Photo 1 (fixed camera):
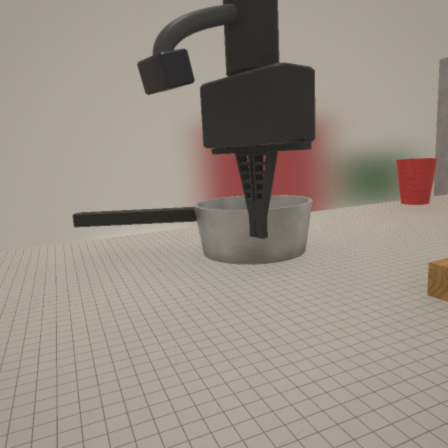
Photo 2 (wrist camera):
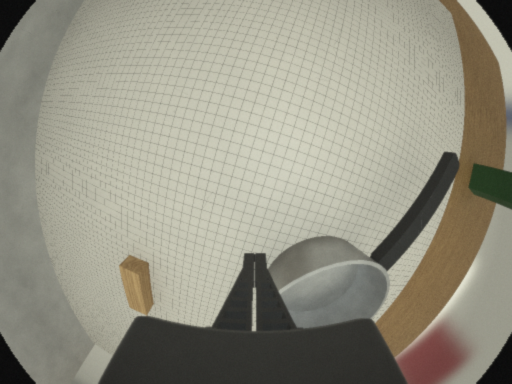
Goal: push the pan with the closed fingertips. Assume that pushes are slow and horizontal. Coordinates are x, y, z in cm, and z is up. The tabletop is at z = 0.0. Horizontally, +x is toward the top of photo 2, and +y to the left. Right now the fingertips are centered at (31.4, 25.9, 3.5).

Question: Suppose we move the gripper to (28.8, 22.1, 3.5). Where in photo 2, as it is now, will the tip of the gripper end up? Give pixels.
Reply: (299, 279)

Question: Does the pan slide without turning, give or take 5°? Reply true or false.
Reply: true

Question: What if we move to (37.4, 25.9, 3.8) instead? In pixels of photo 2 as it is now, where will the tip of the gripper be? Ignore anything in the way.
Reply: (255, 181)
